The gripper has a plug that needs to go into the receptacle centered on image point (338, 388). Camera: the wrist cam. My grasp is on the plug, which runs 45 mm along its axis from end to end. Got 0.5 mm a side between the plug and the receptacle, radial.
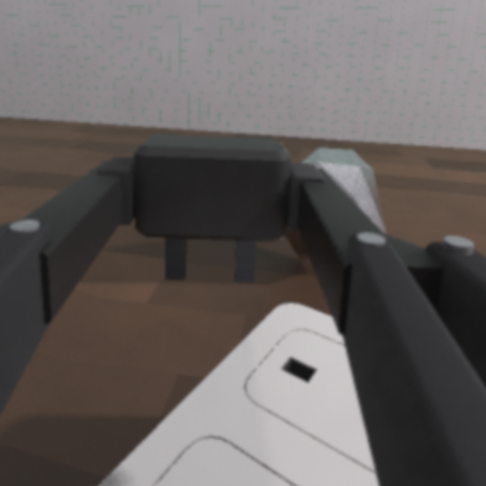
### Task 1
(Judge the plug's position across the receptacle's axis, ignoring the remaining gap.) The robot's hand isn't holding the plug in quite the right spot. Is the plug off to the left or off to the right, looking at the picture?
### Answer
It's off to the left.
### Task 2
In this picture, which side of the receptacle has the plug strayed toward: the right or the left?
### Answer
It has strayed toward the left.
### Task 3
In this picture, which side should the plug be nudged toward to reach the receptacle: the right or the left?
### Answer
It should be nudged toward the right.
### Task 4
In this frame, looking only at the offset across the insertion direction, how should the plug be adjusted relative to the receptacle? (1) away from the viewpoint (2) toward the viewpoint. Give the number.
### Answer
2
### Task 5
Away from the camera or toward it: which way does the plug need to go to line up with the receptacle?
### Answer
toward
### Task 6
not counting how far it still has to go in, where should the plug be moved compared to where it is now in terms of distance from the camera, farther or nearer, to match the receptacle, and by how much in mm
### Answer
nearer, 29 mm
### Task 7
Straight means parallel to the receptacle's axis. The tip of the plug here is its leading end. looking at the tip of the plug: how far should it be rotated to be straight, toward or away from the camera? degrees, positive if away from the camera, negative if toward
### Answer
+2°
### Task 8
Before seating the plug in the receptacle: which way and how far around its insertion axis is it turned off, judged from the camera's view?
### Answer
counterclockwise 34°
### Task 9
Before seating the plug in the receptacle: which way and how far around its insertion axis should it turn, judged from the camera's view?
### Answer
clockwise 34°
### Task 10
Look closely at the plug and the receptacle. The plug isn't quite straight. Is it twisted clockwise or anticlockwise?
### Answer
anticlockwise
